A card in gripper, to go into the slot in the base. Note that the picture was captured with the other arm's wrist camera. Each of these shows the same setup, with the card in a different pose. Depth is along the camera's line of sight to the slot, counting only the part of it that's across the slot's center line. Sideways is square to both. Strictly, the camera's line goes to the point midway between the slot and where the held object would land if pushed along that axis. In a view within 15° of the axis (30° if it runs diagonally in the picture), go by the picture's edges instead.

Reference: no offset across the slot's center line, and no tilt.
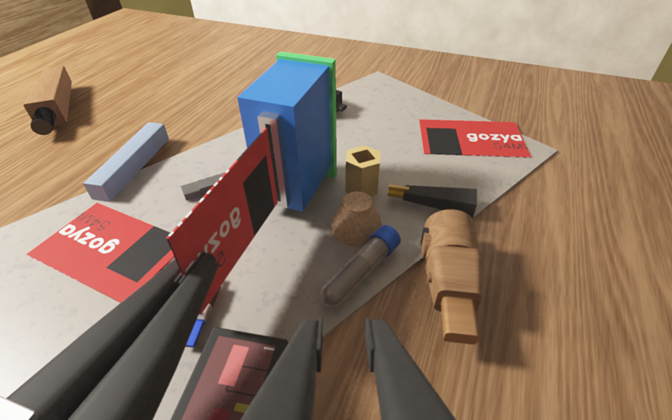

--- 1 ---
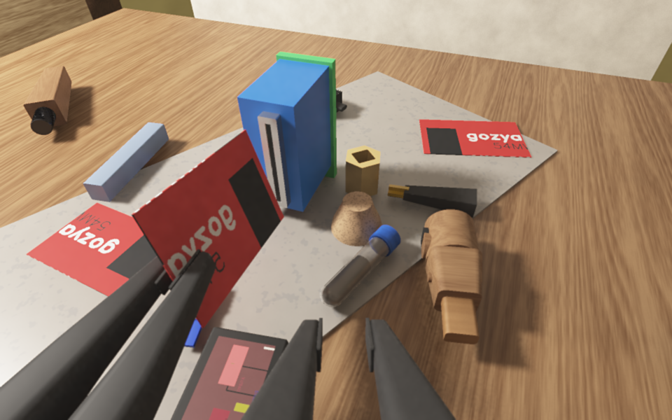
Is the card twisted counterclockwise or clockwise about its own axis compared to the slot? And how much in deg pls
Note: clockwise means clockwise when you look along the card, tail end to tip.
counterclockwise, 22°
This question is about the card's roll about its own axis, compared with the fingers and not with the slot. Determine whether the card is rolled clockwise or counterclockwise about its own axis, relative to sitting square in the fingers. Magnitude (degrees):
counterclockwise, 23°
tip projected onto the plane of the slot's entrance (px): x=278, y=159
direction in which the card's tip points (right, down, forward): [0.27, -0.51, 0.82]

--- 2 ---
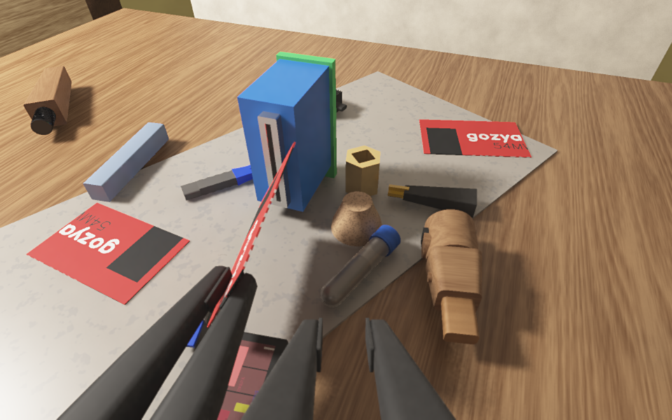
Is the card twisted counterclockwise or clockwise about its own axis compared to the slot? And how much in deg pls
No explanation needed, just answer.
clockwise, 28°
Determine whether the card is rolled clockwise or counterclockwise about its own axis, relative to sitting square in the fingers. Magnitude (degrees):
clockwise, 28°
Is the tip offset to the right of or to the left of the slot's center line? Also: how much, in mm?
right, 5 mm
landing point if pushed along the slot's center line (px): x=282, y=168
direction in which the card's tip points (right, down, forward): [0.15, -0.68, 0.72]

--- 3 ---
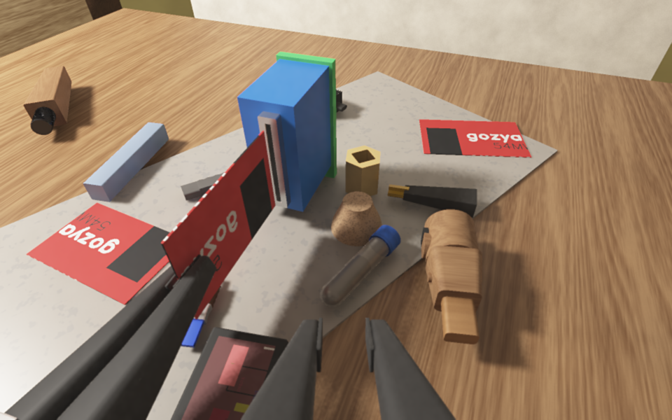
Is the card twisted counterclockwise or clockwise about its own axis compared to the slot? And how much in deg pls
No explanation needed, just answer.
0°
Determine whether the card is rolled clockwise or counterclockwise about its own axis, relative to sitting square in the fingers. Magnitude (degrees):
clockwise, 21°
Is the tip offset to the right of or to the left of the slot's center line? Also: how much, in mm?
0 mm
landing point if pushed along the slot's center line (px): x=273, y=165
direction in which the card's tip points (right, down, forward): [0.34, -0.64, 0.69]

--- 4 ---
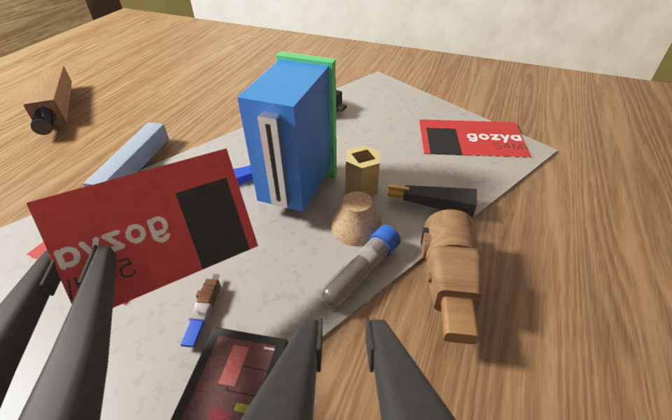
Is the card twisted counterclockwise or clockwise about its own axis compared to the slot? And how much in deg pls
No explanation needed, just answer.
counterclockwise, 30°
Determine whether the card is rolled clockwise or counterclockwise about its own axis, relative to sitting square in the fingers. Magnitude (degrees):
counterclockwise, 21°
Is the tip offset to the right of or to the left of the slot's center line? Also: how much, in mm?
left, 2 mm
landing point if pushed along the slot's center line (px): x=272, y=161
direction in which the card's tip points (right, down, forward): [0.79, -0.33, 0.51]

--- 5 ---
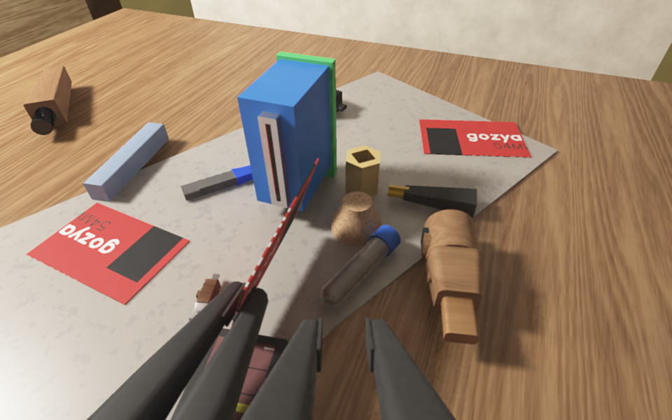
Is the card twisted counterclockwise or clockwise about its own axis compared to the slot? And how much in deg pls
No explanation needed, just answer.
clockwise, 21°
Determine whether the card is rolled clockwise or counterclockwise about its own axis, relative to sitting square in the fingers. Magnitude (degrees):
clockwise, 21°
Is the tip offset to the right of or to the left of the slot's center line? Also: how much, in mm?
right, 23 mm
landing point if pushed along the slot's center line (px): x=308, y=185
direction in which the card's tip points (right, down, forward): [0.31, -0.68, 0.66]
